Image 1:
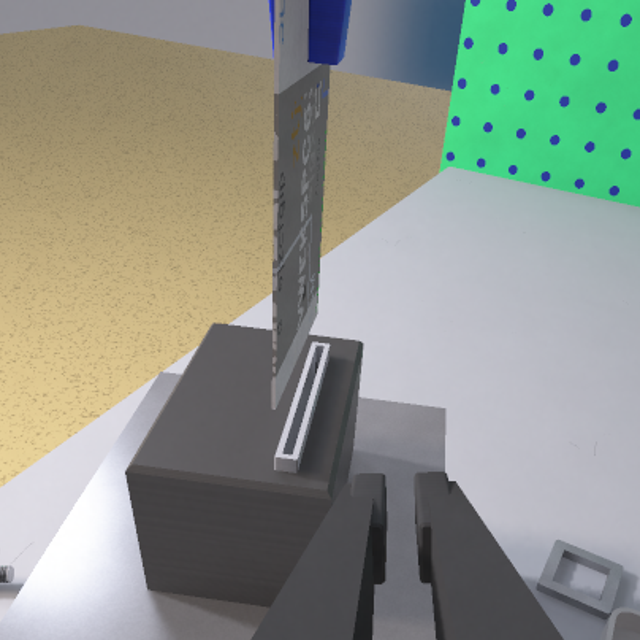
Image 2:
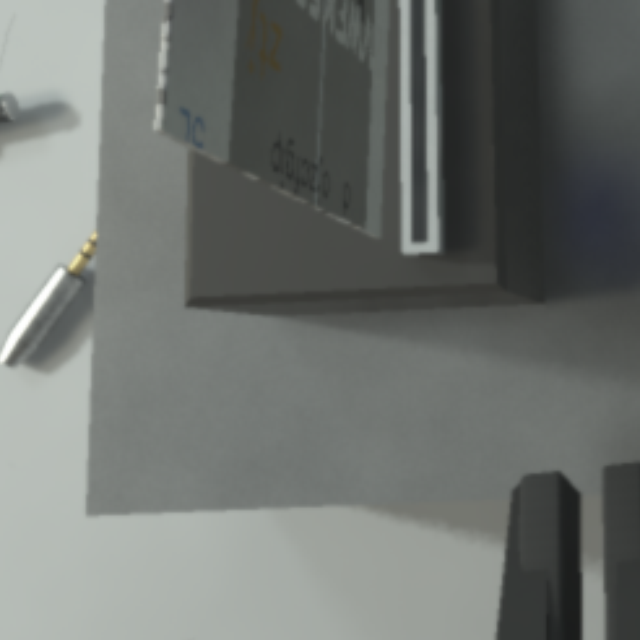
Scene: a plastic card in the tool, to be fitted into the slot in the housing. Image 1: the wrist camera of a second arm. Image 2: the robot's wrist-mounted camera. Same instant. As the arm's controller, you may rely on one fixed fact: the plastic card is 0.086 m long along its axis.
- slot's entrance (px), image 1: (305, 393)
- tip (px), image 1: (297, 356)
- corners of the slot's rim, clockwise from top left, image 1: (316, 344), (324, 345), (292, 455), (282, 453)
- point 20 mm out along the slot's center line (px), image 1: (308, 331)
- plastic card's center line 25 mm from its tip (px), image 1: (300, 268)
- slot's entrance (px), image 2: (418, 71)
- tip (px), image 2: (384, 62)
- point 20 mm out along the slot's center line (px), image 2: (389, 45)
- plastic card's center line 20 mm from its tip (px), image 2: (351, 30)
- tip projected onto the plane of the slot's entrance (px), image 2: (402, 78)
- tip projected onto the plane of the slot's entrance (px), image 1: (296, 394)
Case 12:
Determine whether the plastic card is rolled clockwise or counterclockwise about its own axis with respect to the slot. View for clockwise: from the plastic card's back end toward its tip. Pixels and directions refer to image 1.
clockwise
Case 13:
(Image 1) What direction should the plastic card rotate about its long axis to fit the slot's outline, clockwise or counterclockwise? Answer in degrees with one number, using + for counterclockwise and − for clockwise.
2
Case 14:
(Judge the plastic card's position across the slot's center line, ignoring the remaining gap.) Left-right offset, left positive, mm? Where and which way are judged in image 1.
2.7 mm
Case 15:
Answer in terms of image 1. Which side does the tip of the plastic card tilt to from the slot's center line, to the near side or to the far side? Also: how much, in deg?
2° to the near side
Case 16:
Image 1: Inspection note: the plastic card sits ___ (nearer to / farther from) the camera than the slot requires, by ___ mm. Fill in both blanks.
Nearer to, 0.7 mm
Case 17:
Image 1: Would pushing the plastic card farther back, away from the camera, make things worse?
No
